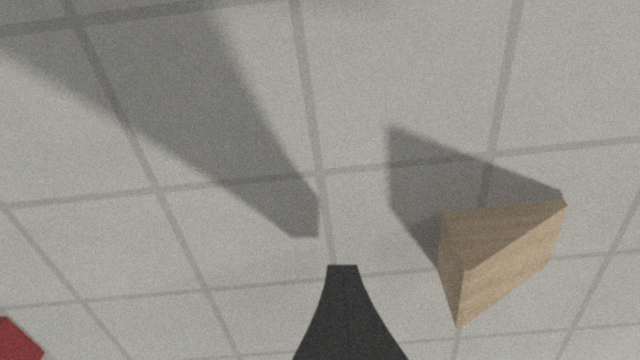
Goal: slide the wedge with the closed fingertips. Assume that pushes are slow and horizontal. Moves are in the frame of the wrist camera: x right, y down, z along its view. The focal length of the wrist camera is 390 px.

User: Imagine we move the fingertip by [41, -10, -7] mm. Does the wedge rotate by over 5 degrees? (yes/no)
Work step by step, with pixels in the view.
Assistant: The push goes from [340, 279] to [467, 254].
In the view, it goes mostly right.
The center of mass is at [489, 257]. Projected to the push's height, it's at [493, 265].
The push's line passes above the center of mass.
Pushing right, above the center of mass, turns it clockwise.
Answer: yes

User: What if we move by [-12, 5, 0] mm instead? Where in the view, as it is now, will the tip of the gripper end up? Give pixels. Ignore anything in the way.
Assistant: [306, 293]

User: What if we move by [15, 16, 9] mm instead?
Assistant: [380, 316]
